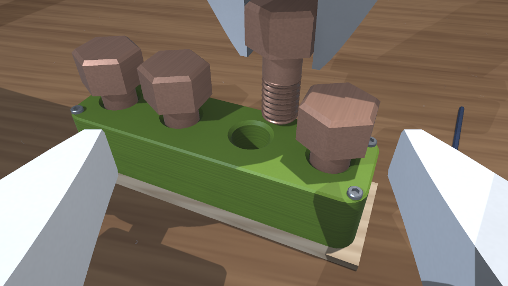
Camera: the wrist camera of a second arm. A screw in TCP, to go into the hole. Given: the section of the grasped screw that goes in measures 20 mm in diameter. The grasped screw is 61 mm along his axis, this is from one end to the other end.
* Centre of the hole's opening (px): (250, 134)
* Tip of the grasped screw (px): (279, 114)
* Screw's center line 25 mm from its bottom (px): (281, 73)
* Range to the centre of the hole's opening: 18.9 cm
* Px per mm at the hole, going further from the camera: 1.2
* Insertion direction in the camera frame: [0.00, 0.76, 0.65]
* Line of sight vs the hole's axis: 51°
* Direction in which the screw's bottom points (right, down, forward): [0.00, 0.76, 0.65]
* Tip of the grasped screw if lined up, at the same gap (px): (250, 129)
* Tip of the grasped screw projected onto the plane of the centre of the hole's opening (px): (279, 118)

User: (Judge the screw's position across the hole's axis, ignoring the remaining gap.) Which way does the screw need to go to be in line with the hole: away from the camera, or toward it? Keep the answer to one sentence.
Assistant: It needs to go toward the camera.

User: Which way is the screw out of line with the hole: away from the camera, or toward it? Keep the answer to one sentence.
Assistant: It is out of line away from the camera.

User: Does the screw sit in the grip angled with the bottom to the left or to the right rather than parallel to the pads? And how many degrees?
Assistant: 0°
